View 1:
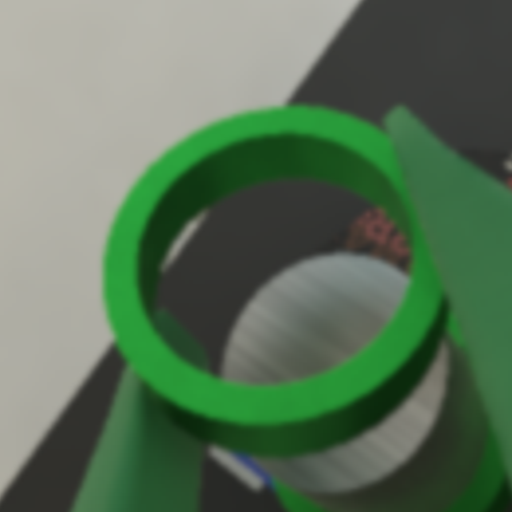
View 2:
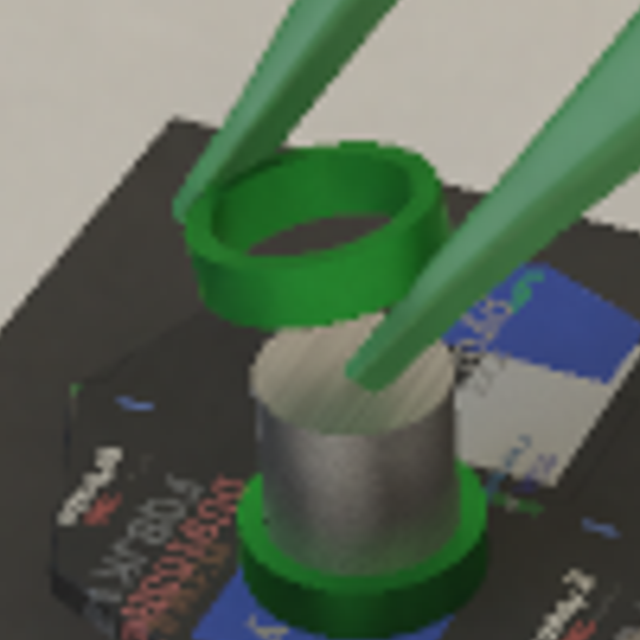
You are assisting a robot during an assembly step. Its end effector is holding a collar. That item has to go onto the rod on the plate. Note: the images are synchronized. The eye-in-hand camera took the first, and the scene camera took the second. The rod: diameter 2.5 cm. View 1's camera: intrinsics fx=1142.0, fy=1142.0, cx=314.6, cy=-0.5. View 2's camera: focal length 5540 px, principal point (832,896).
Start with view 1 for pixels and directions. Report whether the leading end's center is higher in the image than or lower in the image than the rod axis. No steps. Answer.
higher
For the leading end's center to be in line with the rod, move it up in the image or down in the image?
down
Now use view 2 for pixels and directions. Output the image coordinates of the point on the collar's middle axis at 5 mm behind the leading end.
(317,229)
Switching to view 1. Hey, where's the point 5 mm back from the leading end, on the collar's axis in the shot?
(278,267)
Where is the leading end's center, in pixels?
(285,292)
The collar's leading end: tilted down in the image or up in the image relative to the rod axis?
down
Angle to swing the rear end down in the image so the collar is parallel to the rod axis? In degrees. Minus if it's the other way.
+7
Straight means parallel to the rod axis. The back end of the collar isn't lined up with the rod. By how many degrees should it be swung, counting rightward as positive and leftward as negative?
-11°
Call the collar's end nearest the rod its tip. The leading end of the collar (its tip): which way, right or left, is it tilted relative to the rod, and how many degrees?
Left, 11°
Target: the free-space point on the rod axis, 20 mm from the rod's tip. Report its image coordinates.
(268,306)
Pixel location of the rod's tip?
(331,366)
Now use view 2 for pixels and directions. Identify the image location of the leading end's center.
(326,265)
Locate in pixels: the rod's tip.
(353,372)
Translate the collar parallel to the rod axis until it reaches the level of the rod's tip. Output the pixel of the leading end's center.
(333,372)
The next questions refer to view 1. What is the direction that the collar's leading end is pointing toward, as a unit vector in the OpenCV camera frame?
[0.11, 0.65, 0.75]
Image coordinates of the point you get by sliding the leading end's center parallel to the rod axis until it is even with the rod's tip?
(336,343)
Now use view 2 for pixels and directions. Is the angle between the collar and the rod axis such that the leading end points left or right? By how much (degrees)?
9° right
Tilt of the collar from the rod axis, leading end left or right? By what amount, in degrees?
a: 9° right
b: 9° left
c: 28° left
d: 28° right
a
